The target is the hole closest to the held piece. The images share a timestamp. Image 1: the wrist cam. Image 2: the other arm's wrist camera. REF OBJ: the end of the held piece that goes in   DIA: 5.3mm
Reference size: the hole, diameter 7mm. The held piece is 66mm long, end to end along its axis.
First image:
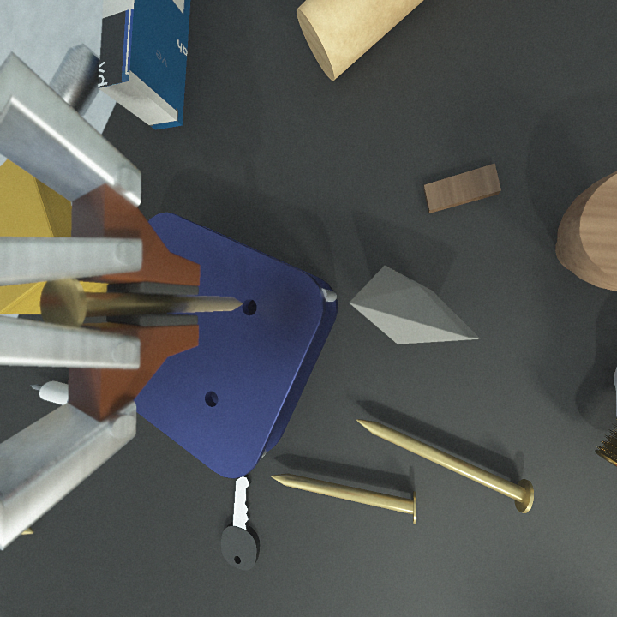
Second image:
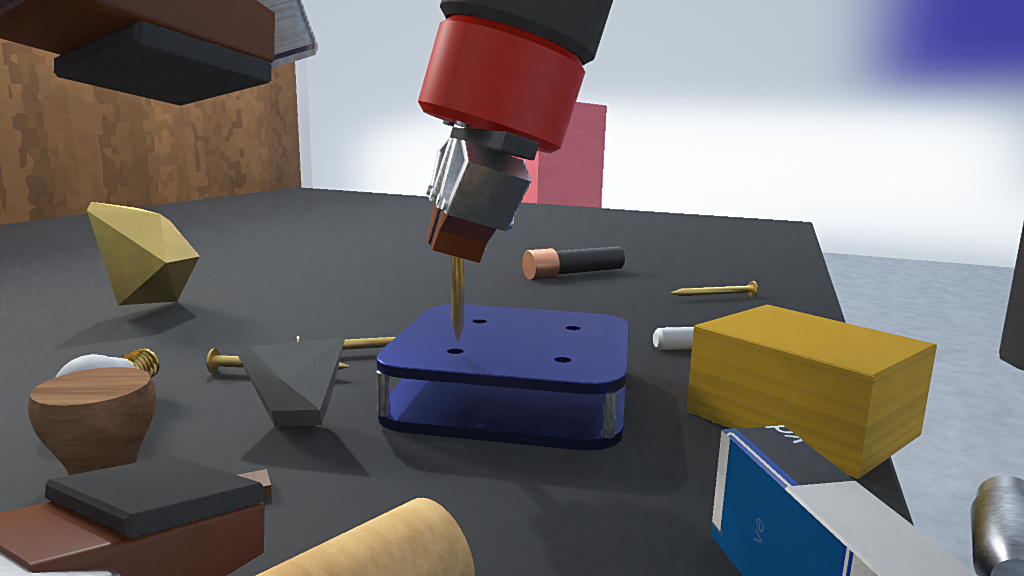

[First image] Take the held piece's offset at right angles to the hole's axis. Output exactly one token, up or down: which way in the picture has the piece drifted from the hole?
up
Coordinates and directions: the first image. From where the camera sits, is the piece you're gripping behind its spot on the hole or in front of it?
Behind
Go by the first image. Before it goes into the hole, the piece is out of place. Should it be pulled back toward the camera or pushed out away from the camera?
Pulled back
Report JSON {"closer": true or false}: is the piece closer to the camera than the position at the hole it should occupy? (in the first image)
{"closer": false}
